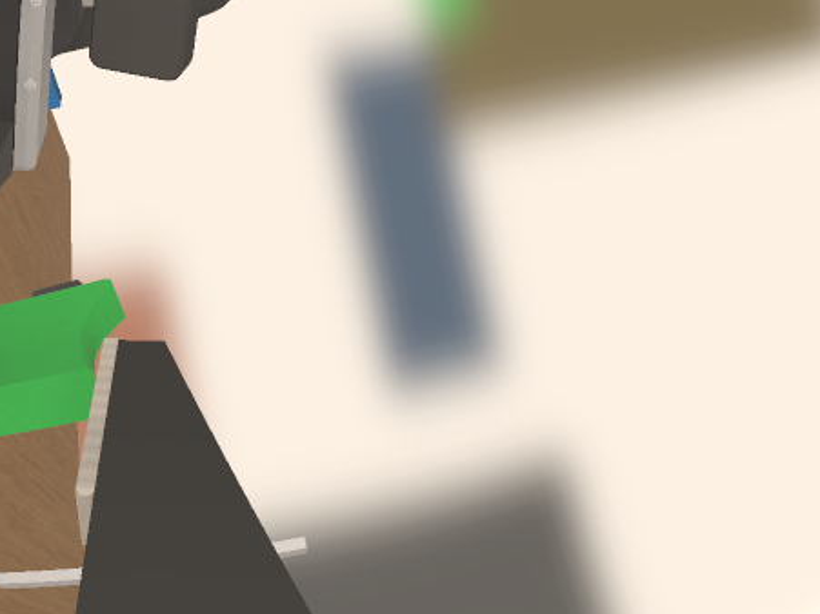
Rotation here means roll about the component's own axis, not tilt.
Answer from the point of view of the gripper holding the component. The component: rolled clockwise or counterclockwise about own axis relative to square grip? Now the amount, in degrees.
counterclockwise, 17°
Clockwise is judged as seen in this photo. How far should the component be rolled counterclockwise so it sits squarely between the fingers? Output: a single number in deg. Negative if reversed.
-17
